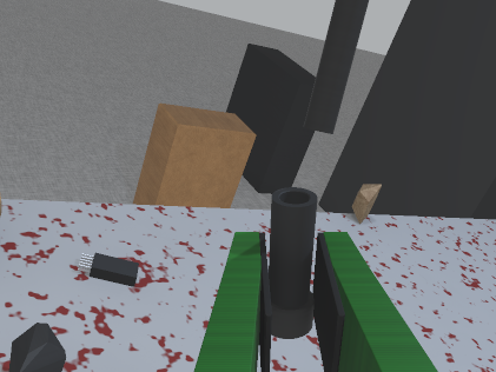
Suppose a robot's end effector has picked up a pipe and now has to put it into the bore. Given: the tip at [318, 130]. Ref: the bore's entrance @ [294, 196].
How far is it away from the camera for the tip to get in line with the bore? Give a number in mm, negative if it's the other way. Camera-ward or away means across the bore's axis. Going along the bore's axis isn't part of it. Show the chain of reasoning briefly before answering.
Tip at [318, 130], bore at [294, 196]
Gap along the axis ≈ 15.5 mm
Pushed straight in, it lands at [312, 196]
Its miss has a component of 1.5 px away from the camera
Scale that way ≈ 1.89 px/mm
Offset = 1.5 / 1.89 = 0.8 mm
So: -0.8
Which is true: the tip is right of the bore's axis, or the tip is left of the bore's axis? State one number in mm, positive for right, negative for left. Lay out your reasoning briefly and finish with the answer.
Tip at [318, 130], bore at [294, 196]
Gap along the axis ≈ 15.5 mm
Pushed straight in, it lands at [312, 196]
Its miss has a component of 18.4 px right
Scale that way ≈ 4.41 px/mm
Offset = 18.4 / 4.41 = 4.2 mm
So: 4.2
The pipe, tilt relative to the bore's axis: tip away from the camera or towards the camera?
towards
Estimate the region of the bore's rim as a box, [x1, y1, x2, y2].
[279, 190, 309, 203]
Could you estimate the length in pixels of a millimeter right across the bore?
4.4
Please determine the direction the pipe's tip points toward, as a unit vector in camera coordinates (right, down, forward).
[-0.22, 0.93, 0.30]
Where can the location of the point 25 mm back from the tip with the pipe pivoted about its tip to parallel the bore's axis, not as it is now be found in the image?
[328, 3]
